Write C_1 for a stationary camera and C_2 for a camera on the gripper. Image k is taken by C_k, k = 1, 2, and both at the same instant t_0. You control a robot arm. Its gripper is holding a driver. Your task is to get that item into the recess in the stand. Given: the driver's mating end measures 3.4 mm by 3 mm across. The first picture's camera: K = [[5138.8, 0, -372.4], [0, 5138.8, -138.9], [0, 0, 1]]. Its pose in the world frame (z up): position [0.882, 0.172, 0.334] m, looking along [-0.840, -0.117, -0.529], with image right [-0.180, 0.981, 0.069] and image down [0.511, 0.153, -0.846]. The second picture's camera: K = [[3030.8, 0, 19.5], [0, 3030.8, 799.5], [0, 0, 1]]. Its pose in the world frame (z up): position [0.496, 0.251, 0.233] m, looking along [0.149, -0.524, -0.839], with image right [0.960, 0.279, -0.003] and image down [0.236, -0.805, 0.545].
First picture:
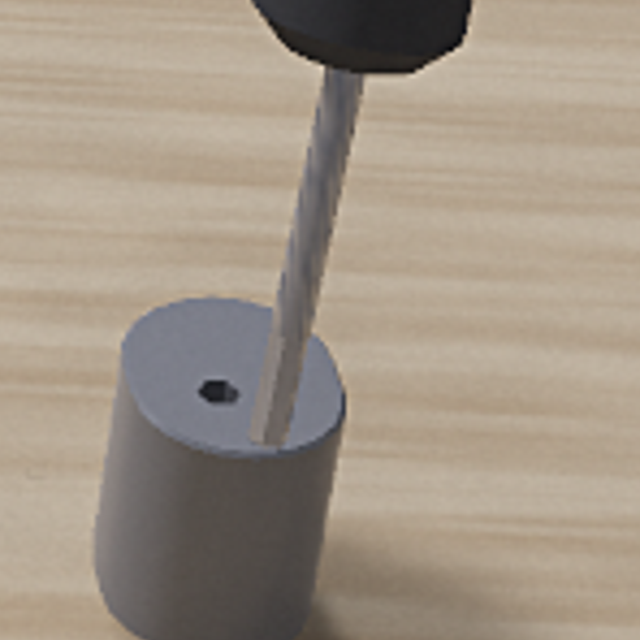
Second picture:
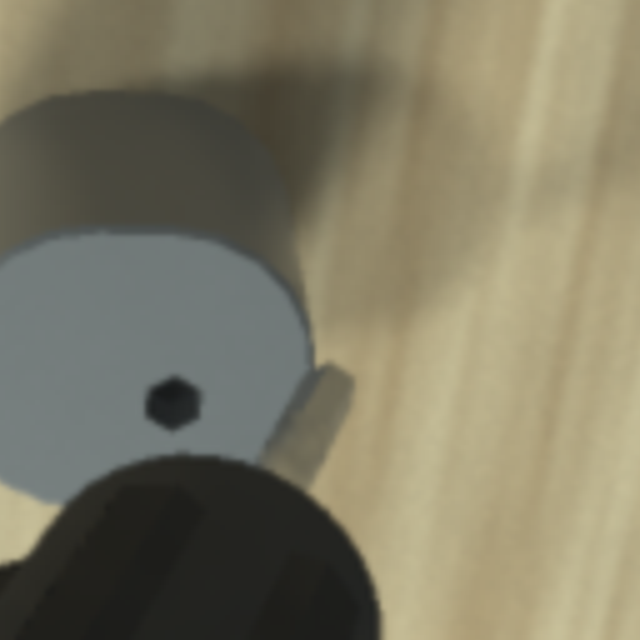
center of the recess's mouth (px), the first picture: [219, 393]
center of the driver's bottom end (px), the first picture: [266, 441]
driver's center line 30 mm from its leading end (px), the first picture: [337, 108]
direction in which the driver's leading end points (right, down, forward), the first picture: [-0.16, 0.95, 0.28]
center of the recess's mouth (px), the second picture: [173, 403]
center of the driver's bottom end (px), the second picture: [329, 388]
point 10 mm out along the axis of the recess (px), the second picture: [180, 479]
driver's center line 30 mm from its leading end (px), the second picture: [232, 568]
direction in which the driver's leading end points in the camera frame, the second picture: [0.25, -0.42, 0.87]
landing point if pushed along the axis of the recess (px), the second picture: [326, 374]
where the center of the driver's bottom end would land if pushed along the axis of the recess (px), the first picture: [263, 459]

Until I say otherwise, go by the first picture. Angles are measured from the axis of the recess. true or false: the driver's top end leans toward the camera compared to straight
false

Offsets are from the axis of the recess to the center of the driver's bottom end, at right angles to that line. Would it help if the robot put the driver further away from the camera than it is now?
Yes

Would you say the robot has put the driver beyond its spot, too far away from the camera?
No

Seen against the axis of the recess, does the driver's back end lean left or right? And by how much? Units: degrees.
right, 2.3 deg

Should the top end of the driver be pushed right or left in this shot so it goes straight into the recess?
Left.

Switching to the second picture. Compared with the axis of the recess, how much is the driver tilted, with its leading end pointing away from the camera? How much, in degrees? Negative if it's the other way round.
9.4

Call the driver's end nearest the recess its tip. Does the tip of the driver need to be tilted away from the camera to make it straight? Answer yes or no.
no
